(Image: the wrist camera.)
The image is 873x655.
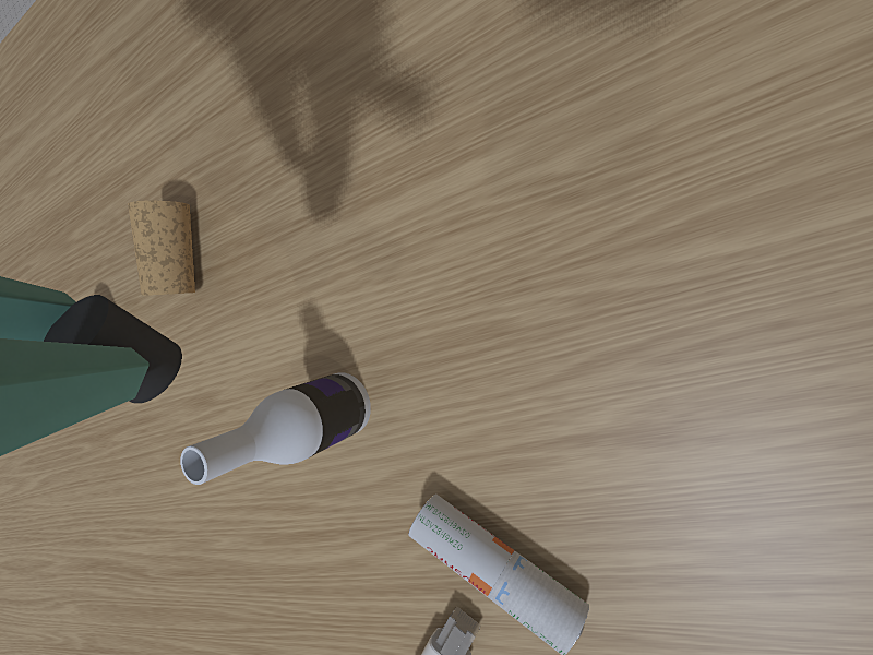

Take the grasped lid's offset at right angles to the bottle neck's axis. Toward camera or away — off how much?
23.3 mm toward the camera.
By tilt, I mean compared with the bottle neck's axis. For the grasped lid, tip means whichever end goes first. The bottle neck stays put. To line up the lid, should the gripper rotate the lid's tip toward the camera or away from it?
Rotate the tip 16° toward the camera.
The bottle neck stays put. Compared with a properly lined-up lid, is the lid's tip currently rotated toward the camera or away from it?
The tip is rotated 16° away from the camera.
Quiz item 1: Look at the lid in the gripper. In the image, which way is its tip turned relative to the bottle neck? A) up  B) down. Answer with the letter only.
B
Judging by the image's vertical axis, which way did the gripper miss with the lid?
Up
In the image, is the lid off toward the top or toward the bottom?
Top
